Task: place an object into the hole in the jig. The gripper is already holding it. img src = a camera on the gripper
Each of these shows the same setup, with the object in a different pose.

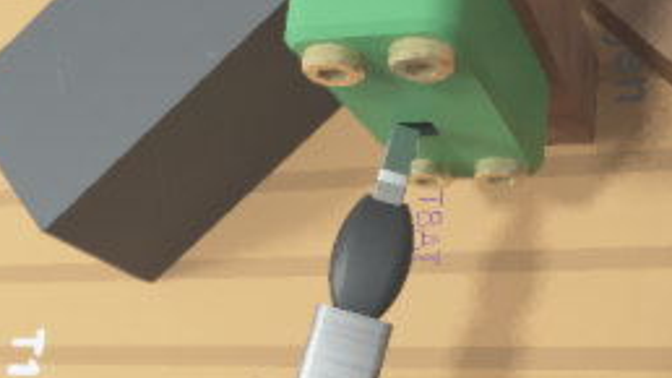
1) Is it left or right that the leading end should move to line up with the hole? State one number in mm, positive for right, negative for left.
1
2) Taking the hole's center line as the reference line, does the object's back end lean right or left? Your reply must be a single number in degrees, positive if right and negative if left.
-9
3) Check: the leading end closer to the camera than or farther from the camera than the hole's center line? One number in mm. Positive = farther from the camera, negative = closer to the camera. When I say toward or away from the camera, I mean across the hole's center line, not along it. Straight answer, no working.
0
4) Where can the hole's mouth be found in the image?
[419, 128]
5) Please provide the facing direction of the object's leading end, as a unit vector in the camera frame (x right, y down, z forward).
[0.27, -0.95, 0.15]

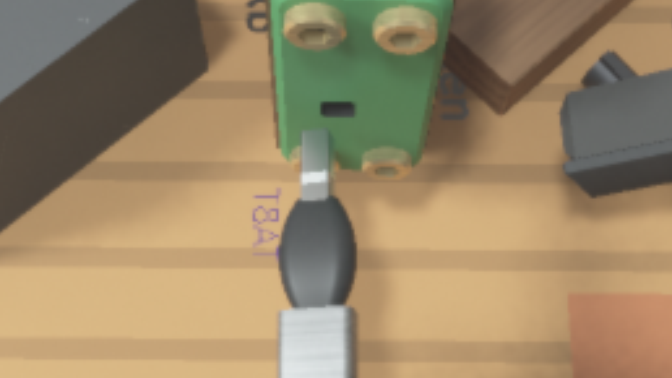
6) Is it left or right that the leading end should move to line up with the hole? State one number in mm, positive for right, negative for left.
2
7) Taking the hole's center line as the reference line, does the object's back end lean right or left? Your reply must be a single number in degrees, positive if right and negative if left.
3
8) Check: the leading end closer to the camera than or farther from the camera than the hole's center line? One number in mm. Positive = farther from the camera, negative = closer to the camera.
3
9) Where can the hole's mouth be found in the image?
[338, 109]
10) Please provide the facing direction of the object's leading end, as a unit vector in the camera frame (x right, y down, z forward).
[0.00, -0.95, 0.31]

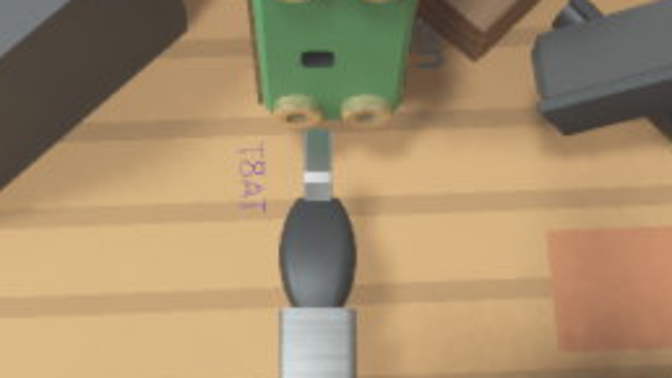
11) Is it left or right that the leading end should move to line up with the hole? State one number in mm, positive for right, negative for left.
0
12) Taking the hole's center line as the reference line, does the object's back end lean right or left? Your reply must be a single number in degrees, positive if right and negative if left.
0
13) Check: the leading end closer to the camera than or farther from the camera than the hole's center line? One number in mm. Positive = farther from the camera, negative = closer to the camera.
0
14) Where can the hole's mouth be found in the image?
[317, 59]
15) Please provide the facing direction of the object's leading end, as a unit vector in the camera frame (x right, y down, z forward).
[0.00, -0.95, 0.31]

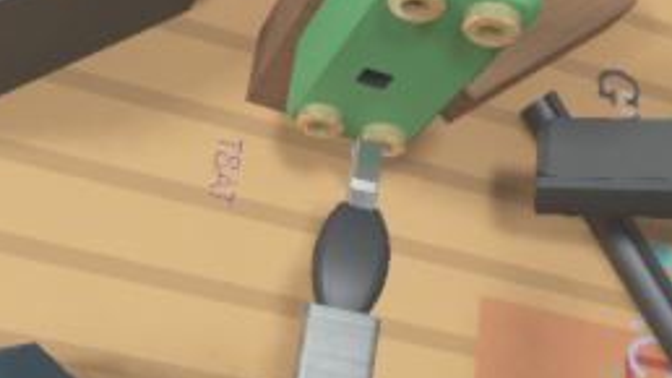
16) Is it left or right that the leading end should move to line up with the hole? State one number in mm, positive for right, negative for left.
-1
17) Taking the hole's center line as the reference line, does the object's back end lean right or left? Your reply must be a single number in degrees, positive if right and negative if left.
0
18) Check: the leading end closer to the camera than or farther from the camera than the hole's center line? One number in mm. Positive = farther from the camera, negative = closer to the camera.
-2
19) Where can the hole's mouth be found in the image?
[374, 79]
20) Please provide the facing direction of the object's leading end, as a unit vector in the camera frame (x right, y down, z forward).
[0.16, -0.92, 0.37]

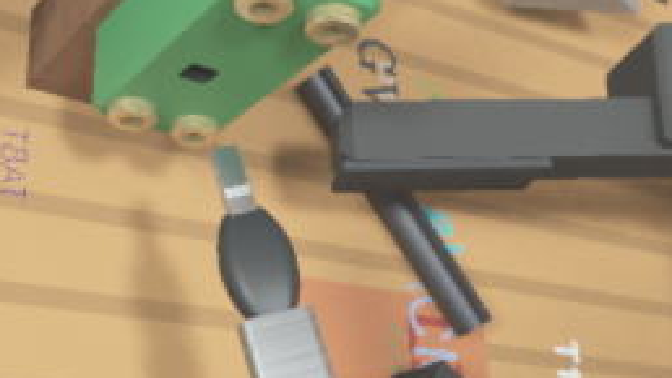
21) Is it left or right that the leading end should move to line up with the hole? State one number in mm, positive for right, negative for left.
-3
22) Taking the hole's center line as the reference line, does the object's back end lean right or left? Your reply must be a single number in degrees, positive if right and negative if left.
16
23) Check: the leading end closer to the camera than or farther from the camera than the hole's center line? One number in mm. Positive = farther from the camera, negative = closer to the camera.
0
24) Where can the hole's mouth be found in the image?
[198, 74]
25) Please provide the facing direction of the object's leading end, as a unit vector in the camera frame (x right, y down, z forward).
[-0.29, -0.89, 0.35]

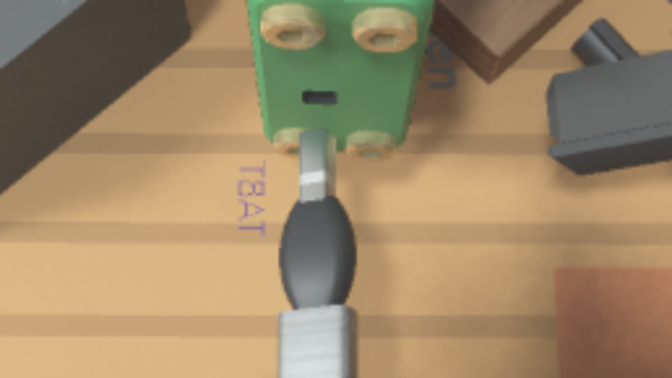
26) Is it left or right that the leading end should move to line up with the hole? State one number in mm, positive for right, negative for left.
0
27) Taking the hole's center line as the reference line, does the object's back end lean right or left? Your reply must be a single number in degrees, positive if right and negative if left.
2
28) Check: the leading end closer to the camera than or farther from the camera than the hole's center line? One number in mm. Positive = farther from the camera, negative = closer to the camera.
5
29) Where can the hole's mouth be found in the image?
[320, 97]
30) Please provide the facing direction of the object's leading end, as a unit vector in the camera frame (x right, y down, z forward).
[0.00, -0.95, 0.31]
